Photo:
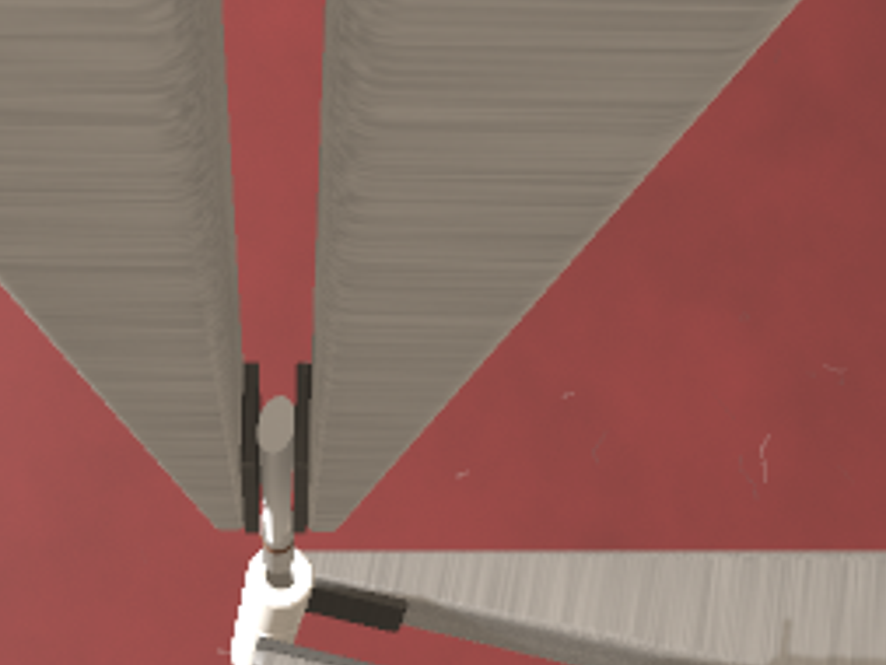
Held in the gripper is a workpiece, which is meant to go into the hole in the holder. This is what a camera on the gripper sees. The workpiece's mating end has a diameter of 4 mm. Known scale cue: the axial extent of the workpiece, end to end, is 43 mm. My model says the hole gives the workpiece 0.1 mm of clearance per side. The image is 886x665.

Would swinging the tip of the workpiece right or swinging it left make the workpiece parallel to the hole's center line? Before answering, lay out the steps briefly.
Tip at [278, 559]
30 mm back along its center line: [277, 471]
If it were straight, that would be at [302, 466]
The difference has a component of 23.1 px left
At about 9.08 px/mm, that's 23.1 / 9.08 = 2.5 mm
Its tail end leans asin(2.5 / 30) = 5° that way, so its tip points right
So: Left
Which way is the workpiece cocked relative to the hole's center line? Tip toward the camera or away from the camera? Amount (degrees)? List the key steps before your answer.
Tip at [278, 559]
30 mm back along its center line: [277, 471]
If it were straight, that would be at [302, 466]
The difference has a component of 11.7 px toward the camera
At about 8.28 px/mm, that's 11.7 / 8.28 = 1.4 mm
Its tail end leans asin(1.4 / 30) = 3° that way, so its tip points away from the camera
So: Away, 3°
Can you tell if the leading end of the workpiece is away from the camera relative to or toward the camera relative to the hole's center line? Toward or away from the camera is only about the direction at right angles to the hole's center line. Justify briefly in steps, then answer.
Tip at [278, 559], hole at [281, 575]
Gap along the axis ≈ 11.0 mm
Pushed straight in, it lands at [271, 587]
Its miss has a component of 14.4 px toward the camera
Scale that way ≈ 6.94 px/mm
Offset = 14.4 / 6.94 = 2.1 mm
So: Toward
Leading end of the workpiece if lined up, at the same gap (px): [289, 546]
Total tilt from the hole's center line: 6°
